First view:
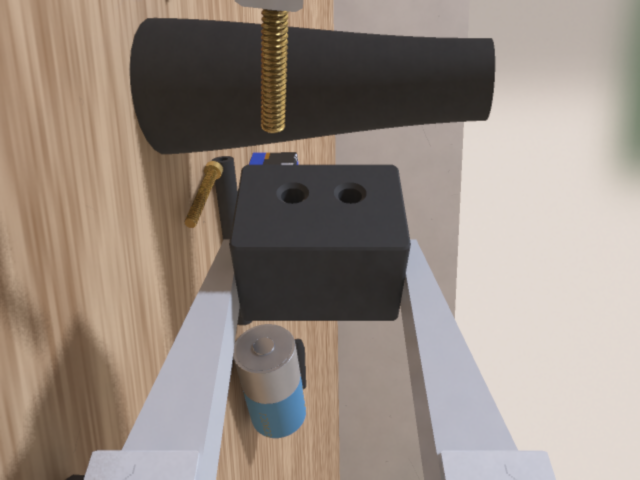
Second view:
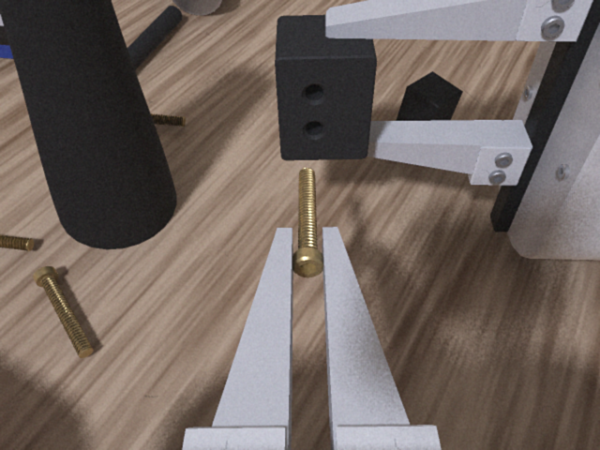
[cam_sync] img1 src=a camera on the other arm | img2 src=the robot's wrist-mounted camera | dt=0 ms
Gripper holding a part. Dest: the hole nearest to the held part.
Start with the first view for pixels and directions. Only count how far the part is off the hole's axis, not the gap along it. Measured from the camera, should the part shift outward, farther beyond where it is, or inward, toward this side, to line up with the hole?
Inward
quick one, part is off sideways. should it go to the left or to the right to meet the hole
to the right
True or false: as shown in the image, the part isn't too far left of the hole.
False
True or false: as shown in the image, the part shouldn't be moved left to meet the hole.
True
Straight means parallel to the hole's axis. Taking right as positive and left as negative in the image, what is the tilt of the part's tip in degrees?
-4°
